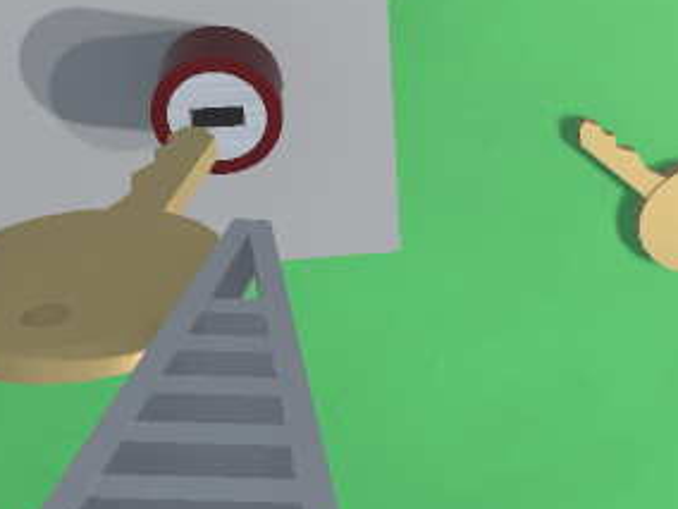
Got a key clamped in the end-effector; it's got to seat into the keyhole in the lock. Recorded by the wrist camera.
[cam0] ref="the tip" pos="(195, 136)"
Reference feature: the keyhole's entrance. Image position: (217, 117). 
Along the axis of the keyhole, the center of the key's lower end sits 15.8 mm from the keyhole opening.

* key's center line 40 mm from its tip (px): (67, 308)
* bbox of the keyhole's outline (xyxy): [188, 105, 245, 128]
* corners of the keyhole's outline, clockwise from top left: (188, 108), (243, 105), (245, 125), (191, 128)
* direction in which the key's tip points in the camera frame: [0.01, -0.49, 0.87]
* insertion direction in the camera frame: [-0.20, -0.51, 0.84]
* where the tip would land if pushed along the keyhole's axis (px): (202, 86)
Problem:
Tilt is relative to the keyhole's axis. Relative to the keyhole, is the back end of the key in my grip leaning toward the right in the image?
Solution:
No
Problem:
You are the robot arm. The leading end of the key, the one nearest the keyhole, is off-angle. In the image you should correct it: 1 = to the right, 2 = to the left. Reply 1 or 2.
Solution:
2
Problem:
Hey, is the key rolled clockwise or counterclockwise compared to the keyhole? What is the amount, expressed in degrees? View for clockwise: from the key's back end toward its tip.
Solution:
0°
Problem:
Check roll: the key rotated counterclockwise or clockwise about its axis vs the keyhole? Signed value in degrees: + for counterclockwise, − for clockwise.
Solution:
0
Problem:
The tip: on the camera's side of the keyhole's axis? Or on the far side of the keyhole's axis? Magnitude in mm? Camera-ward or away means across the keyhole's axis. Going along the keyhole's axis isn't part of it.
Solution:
camera's side, 4 mm
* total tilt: 13°
